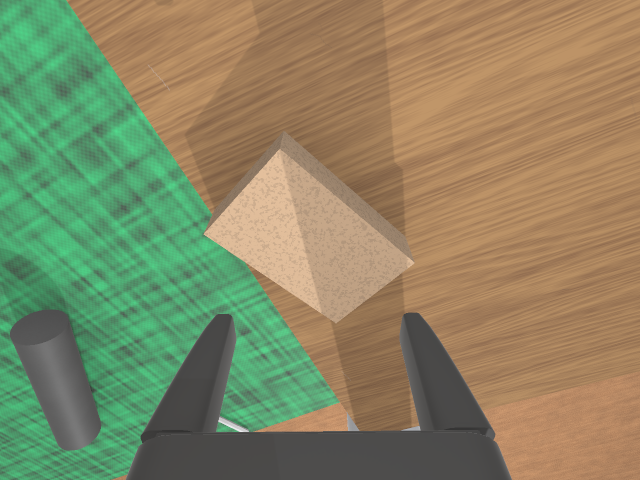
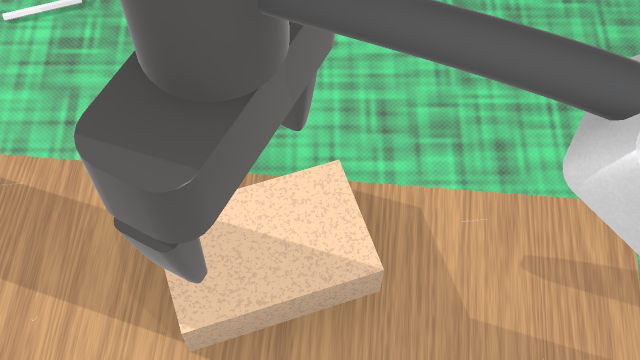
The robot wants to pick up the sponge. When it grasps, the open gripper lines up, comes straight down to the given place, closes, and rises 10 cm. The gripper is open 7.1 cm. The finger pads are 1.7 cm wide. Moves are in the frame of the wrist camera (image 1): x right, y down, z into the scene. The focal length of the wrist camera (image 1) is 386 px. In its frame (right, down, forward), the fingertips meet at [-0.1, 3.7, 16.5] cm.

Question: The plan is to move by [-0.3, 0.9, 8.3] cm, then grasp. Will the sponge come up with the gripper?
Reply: No.

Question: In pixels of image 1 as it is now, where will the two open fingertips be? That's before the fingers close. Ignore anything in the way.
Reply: [259, 311] and [369, 311]

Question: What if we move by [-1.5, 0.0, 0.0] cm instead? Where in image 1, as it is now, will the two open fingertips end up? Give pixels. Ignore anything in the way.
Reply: [199, 327] and [365, 326]

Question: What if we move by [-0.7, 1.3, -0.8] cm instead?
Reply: [212, 363] and [387, 362]

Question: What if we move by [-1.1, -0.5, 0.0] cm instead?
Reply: [208, 315] and [374, 313]

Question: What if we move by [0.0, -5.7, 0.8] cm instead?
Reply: [238, 197] and [397, 196]

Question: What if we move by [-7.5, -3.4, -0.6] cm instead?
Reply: [48, 249] and [221, 248]

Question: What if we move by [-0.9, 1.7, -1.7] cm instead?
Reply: [200, 383] and [385, 382]

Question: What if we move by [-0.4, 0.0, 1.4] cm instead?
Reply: [232, 320] and [385, 319]
